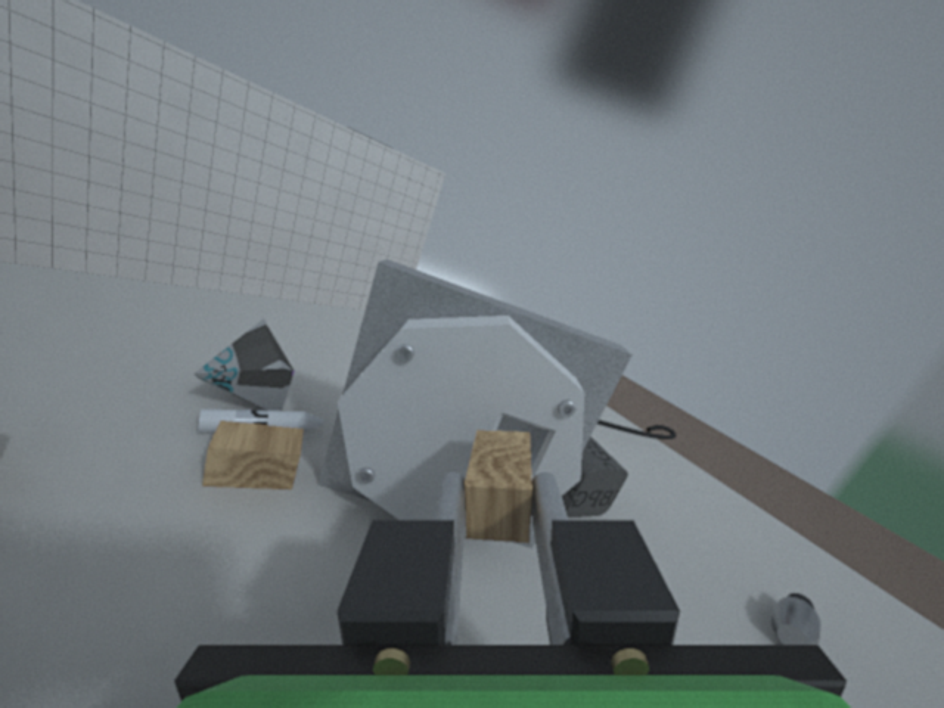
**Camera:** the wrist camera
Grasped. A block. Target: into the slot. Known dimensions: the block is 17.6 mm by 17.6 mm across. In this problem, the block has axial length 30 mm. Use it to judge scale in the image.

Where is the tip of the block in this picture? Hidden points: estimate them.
(502, 453)
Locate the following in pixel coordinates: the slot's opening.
(517, 446)
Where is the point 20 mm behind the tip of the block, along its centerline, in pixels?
(499, 490)
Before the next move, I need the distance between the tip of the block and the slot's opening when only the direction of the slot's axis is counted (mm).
9.7
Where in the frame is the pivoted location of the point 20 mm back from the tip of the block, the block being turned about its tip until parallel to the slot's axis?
(505, 492)
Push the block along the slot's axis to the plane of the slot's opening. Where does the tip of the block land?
(501, 439)
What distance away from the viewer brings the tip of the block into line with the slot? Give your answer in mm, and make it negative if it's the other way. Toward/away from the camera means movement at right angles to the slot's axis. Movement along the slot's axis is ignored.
3.6
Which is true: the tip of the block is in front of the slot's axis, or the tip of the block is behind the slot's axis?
In front
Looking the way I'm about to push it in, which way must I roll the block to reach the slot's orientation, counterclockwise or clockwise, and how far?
Clockwise, 20.2°.
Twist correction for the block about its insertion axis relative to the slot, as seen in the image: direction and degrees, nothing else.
clockwise 20.2°
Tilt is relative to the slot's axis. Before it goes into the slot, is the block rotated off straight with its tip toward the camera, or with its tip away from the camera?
It's rotated with its tip away from the camera.
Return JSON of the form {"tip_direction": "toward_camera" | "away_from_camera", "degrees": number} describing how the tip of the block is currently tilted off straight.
{"tip_direction": "away_from_camera", "degrees": 2.0}
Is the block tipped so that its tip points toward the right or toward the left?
Its tip points toward the right.
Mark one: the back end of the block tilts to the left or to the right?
left
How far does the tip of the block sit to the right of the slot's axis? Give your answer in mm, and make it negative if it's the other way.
-5.3
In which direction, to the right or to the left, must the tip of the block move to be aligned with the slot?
Right
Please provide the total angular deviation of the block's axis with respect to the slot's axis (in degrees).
5.1
